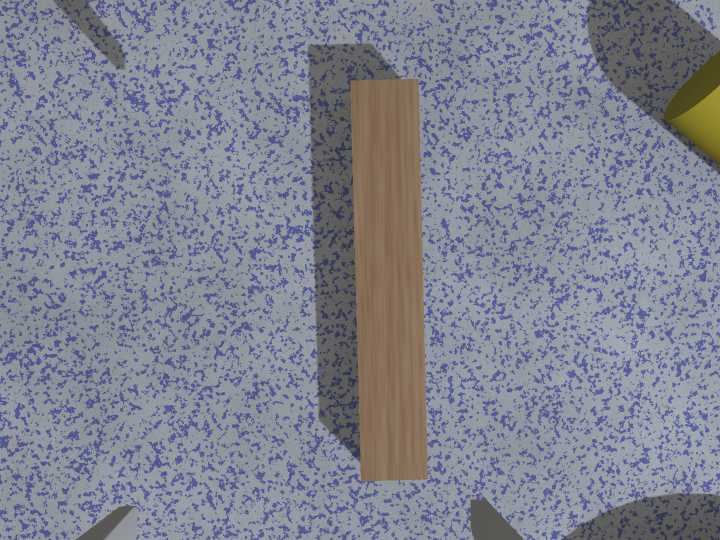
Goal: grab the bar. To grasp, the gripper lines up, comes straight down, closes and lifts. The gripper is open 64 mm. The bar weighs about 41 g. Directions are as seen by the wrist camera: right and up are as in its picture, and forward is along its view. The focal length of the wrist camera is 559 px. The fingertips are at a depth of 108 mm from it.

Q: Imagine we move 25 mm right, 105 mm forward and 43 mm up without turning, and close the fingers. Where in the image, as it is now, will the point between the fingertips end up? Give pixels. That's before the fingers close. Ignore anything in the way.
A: (398, 282)

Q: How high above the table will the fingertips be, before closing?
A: 13 mm

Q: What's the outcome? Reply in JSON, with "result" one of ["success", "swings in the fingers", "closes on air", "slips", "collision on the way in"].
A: {"result": "success"}

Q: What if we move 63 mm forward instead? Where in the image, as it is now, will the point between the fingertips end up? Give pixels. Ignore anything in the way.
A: (325, 425)

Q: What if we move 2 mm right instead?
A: (316, 517)

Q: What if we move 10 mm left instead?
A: (250, 517)
